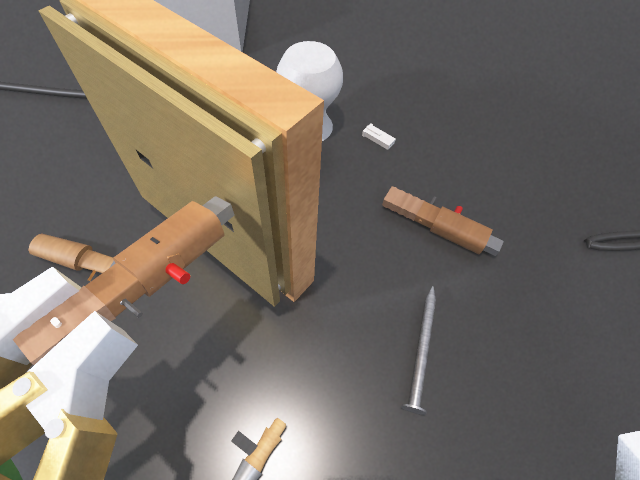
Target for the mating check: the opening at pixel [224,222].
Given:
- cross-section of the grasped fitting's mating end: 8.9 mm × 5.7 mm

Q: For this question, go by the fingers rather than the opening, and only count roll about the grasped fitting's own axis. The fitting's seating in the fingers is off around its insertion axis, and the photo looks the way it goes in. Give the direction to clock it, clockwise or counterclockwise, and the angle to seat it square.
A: clockwise, 15°
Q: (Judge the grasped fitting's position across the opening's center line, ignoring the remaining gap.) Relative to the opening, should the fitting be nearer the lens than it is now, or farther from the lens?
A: Farther
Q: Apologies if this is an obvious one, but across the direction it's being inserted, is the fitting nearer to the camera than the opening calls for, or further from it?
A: nearer
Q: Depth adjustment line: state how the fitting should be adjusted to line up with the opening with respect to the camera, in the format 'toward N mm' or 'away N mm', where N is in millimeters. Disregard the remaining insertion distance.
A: away 23.4 mm
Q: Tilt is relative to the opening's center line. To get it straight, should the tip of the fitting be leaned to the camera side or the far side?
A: Lean it 6° to the camera side.
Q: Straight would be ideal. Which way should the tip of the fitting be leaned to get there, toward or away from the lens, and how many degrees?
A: Toward the lens, 6°
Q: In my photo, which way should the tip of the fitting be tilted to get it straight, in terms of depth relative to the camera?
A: Toward the camera
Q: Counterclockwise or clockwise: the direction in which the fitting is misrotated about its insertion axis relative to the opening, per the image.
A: counterclockwise
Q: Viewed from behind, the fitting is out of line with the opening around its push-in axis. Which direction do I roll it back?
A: Clockwise
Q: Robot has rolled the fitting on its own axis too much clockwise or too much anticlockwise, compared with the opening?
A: anticlockwise
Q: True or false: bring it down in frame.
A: True
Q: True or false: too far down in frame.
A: False
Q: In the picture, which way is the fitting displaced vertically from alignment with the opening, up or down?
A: Up
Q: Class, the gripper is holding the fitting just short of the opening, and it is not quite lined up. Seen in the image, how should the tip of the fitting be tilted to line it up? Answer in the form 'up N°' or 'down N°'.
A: up 3°
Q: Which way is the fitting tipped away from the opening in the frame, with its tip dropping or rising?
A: dropping
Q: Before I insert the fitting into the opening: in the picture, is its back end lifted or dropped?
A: Lifted
